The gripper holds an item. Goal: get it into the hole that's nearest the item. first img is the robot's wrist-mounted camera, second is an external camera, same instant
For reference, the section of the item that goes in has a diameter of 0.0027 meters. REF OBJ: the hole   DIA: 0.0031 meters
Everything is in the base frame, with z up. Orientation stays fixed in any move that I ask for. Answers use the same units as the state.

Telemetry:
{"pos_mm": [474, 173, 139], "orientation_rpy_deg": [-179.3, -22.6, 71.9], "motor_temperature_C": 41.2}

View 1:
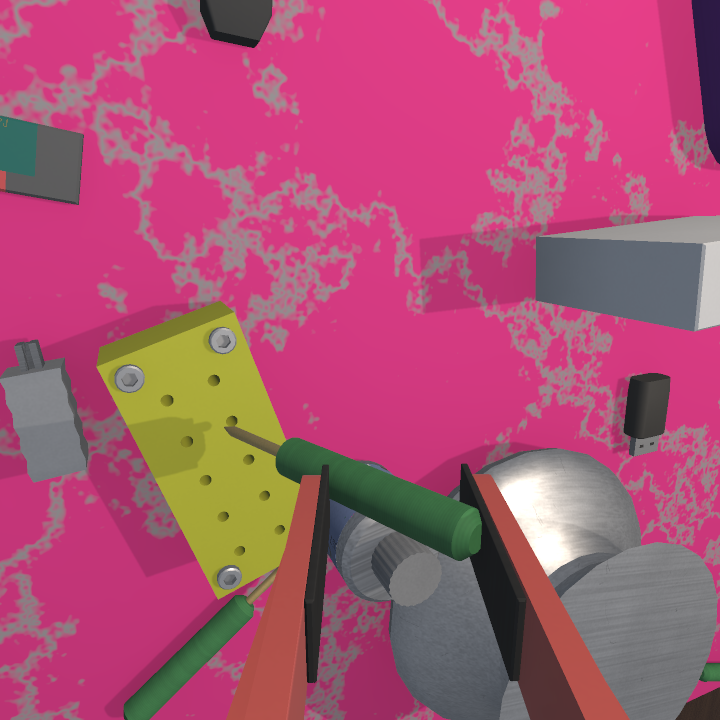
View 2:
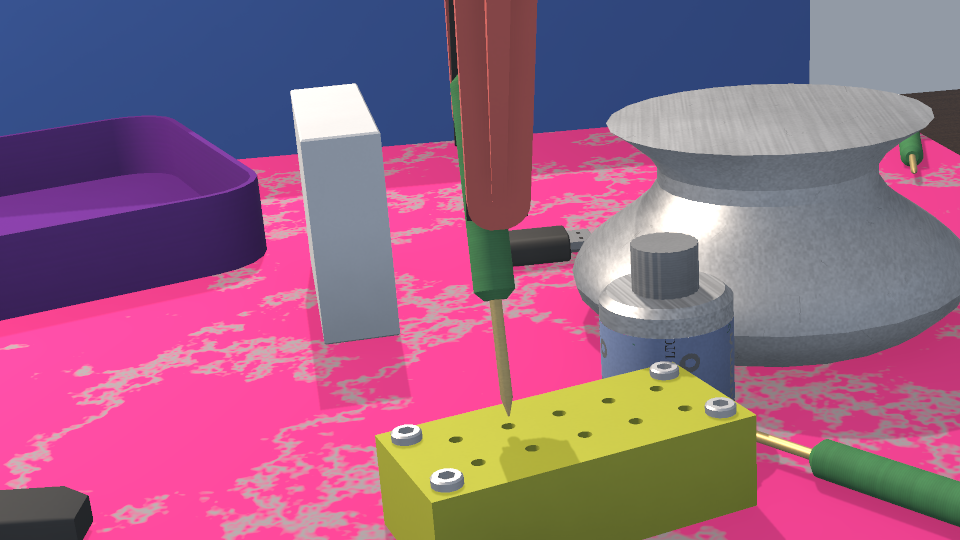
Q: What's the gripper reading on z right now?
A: 139
